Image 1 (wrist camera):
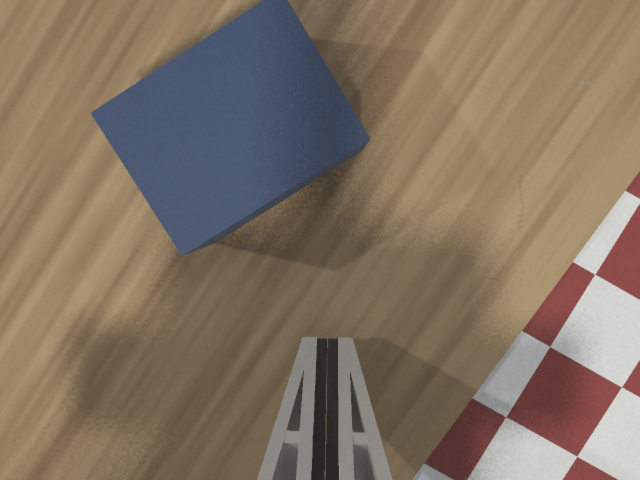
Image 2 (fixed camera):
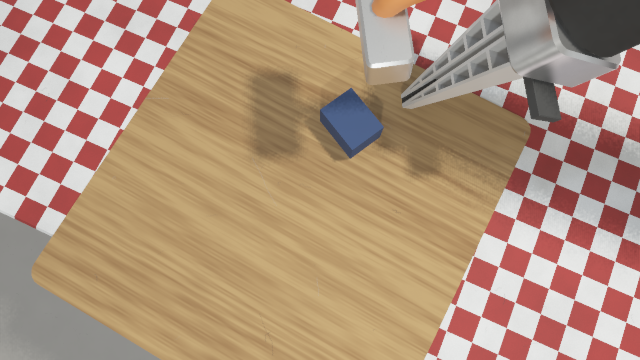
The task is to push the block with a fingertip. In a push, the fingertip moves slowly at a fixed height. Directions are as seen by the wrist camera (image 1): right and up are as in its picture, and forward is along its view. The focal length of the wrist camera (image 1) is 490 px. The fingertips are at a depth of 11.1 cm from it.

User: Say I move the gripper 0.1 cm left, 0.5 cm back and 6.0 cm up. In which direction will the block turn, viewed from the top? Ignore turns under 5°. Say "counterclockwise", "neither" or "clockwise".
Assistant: counterclockwise

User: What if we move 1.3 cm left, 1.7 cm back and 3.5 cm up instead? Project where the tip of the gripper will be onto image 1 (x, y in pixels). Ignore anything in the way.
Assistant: (259, 189)

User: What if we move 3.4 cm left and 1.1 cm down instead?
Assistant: (176, 401)

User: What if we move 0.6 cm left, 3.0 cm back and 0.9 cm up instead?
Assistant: (293, 340)

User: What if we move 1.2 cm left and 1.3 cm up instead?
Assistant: (272, 296)

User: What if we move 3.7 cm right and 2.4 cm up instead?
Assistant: (491, 247)
